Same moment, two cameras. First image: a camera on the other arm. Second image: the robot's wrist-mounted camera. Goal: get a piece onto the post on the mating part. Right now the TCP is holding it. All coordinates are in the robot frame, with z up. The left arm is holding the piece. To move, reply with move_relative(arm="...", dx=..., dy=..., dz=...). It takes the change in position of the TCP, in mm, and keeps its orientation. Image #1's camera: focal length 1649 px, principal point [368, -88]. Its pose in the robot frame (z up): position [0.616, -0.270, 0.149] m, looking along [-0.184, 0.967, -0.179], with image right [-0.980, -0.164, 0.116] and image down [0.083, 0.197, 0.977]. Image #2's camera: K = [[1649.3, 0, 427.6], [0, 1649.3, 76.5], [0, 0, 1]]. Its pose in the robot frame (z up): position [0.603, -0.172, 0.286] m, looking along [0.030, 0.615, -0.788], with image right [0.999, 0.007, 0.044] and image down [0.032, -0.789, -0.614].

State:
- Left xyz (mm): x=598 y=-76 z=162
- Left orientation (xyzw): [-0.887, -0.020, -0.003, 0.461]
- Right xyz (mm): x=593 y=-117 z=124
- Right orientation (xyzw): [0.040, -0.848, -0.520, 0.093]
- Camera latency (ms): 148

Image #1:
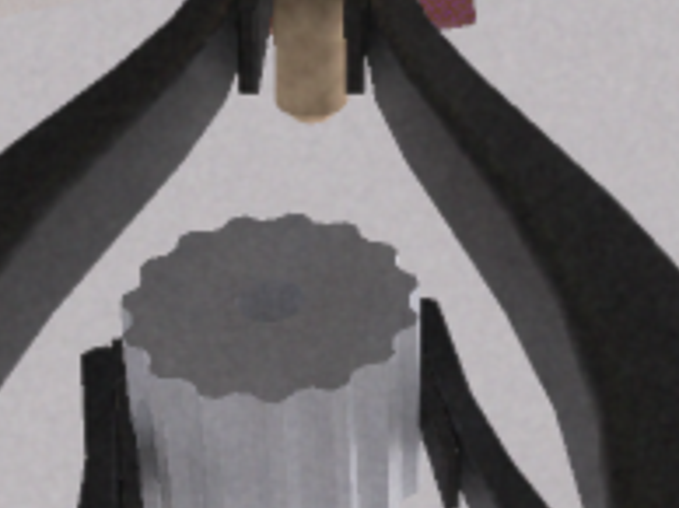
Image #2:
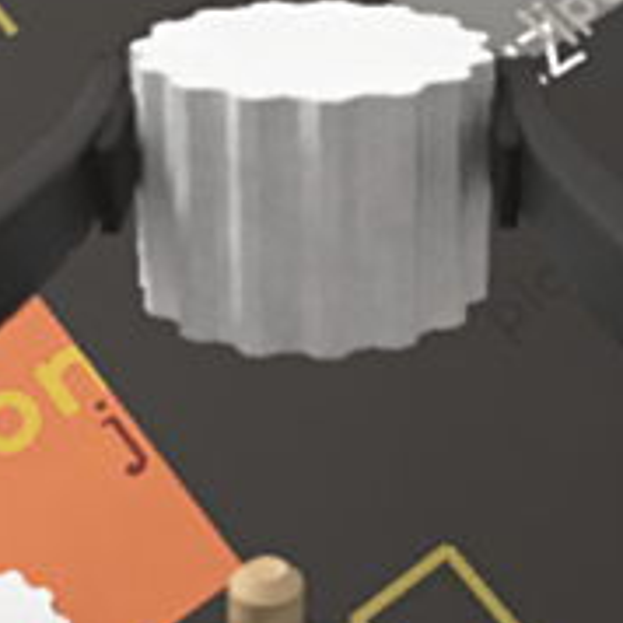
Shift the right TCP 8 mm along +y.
move_relative(arm="right", dx=0, dy=8, dz=0)
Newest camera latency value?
148 ms
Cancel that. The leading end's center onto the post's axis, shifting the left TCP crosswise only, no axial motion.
move_relative(arm="left", dx=-4, dy=-5, dz=4)
